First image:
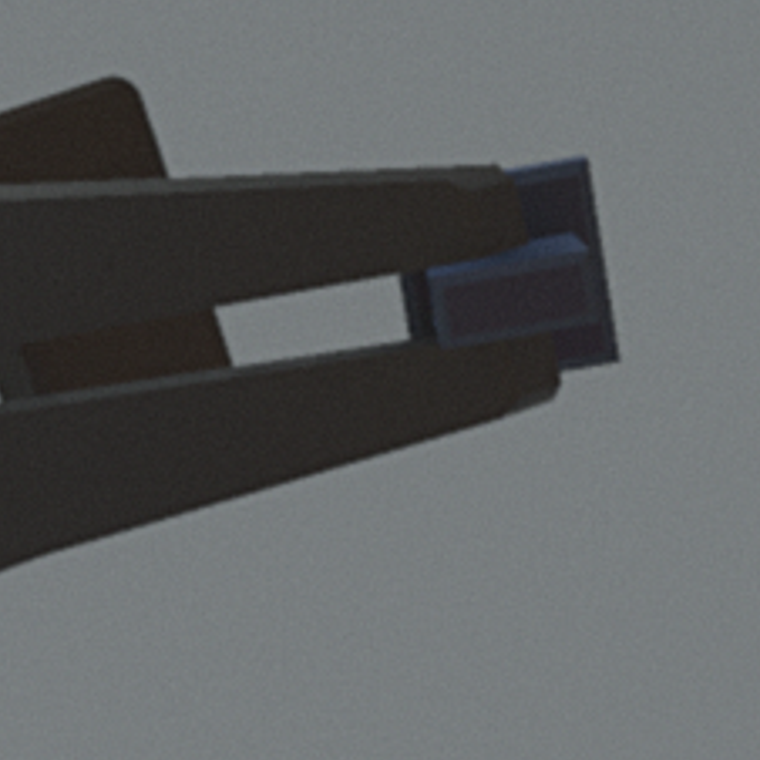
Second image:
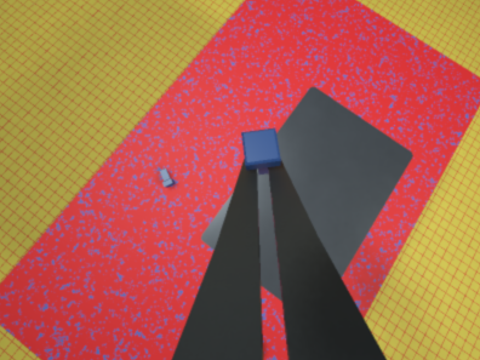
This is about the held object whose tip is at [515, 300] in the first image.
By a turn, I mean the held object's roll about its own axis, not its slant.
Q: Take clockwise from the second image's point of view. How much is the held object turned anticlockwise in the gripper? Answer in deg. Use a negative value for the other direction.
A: 4
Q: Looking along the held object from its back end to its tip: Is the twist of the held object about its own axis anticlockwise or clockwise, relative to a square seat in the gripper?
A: anticlockwise
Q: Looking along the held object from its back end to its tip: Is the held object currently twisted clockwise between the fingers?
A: no
